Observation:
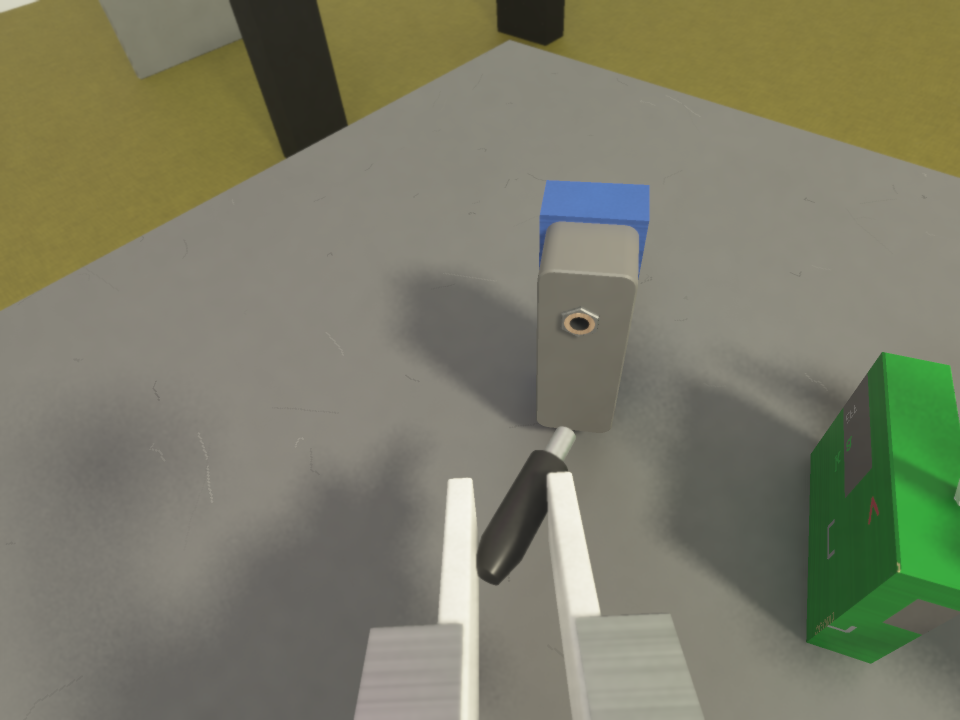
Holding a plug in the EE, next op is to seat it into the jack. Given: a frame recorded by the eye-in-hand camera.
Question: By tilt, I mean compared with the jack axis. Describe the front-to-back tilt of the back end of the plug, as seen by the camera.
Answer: Leaning toward the camera
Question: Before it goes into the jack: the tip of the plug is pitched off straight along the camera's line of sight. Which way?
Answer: Away from the lens
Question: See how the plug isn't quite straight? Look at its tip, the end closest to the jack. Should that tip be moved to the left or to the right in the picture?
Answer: Left
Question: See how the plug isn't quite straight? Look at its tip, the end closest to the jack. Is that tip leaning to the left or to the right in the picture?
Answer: Right
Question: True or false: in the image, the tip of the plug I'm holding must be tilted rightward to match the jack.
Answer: False
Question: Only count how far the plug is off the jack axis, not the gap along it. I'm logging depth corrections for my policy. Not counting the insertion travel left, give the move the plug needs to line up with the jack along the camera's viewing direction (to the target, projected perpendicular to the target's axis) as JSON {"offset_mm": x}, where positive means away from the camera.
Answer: {"offset_mm": 2.4}
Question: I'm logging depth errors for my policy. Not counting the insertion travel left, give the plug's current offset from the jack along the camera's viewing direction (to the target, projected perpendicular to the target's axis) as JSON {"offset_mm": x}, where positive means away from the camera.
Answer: {"offset_mm": -2.4}
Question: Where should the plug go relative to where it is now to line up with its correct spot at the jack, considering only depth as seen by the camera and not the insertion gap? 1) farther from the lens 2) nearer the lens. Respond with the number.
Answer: 1
